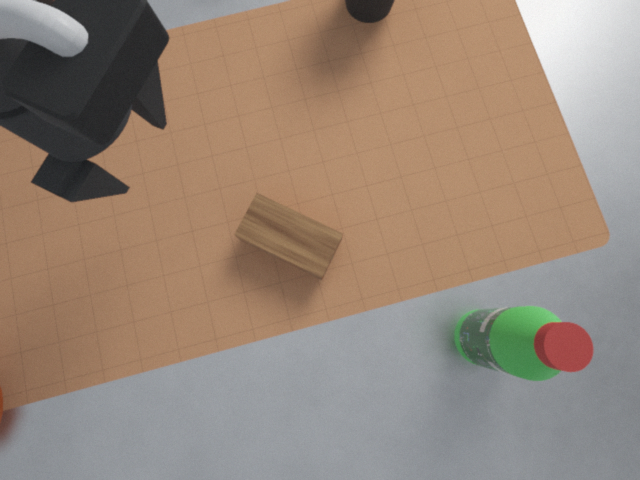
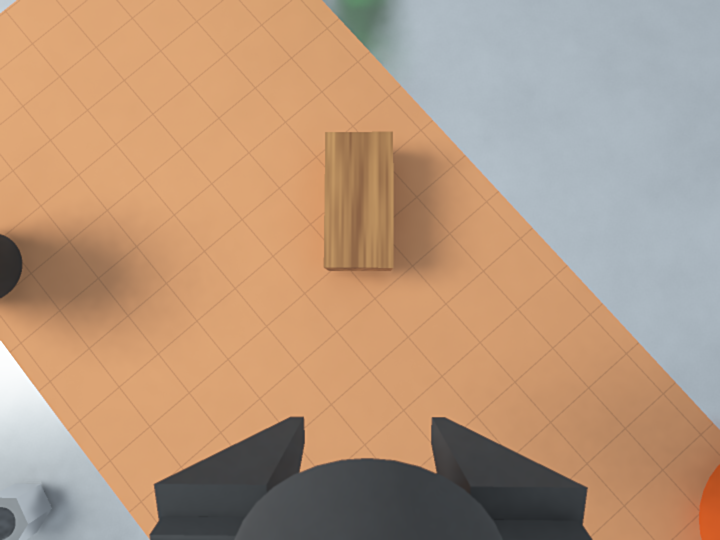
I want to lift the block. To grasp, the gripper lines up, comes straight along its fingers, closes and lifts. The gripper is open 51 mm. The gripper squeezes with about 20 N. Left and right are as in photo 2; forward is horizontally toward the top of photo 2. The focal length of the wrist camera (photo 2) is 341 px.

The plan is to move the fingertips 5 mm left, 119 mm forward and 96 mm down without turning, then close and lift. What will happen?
It's held firmly, and lifts cleanly.

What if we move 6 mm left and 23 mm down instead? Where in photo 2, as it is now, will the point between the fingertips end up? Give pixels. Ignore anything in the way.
(354, 409)

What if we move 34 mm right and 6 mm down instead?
(448, 424)
